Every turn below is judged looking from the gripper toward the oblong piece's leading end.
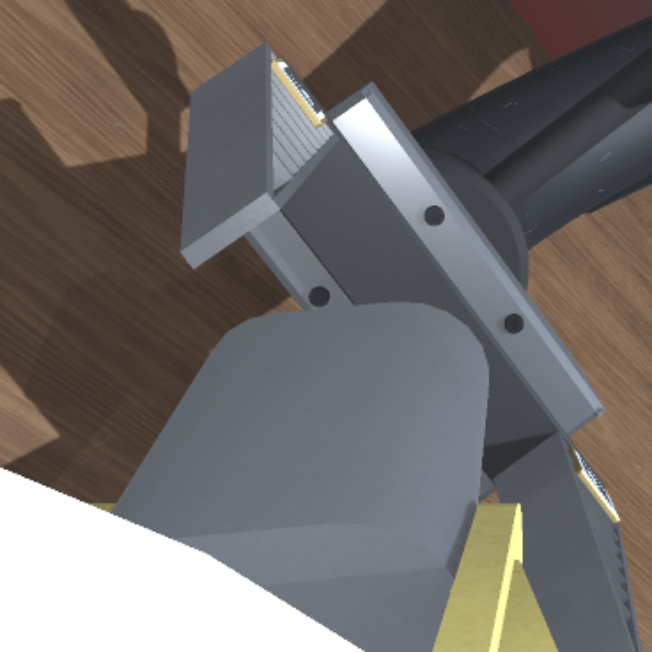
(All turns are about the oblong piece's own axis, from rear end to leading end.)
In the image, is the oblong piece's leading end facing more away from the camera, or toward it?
Away

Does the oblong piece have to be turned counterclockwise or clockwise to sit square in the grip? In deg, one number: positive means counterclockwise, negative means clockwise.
-4
